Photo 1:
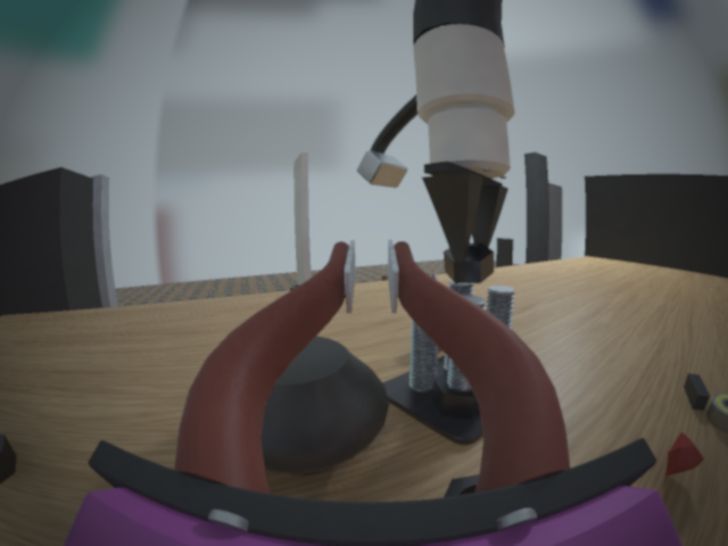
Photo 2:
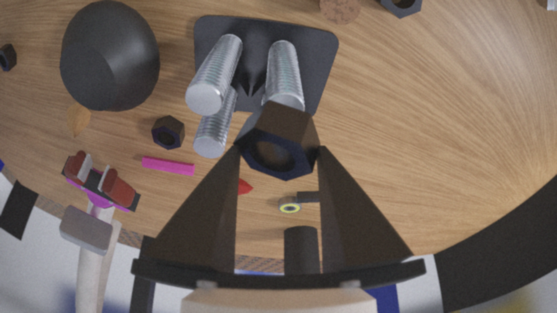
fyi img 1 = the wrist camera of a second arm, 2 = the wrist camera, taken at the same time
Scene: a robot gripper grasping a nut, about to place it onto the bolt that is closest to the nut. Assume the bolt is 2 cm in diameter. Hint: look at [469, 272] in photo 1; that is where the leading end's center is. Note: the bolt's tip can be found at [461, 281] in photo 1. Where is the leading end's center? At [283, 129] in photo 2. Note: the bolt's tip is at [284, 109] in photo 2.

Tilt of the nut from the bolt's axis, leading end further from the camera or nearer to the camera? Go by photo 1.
further
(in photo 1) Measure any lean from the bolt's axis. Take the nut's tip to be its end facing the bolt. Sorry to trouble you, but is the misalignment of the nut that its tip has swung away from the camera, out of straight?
Yes
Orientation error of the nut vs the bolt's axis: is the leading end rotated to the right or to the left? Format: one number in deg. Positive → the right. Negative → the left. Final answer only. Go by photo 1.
3
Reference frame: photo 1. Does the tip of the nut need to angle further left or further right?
Further left
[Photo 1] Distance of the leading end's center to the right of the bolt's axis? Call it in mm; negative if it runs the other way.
5.5
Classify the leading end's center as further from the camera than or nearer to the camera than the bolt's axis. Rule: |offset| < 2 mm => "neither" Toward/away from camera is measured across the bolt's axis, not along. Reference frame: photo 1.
nearer
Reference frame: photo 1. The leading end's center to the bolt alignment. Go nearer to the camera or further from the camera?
further
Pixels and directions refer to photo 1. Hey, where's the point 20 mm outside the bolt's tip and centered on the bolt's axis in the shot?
[462, 254]
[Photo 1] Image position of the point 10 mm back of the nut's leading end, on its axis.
[468, 260]
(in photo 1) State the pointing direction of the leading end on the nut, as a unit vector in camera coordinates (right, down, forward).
[0.18, 0.88, 0.43]
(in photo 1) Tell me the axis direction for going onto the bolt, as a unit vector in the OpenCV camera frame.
[0.02, 0.99, 0.16]
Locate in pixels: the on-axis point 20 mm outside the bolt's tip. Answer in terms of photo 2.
[285, 139]
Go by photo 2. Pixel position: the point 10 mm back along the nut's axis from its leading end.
[277, 145]
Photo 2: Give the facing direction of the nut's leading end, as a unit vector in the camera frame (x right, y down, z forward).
[0.32, -0.78, 0.54]
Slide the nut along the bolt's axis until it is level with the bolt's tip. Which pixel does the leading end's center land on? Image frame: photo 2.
[283, 119]
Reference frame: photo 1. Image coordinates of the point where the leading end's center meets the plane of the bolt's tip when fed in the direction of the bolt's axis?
[468, 282]
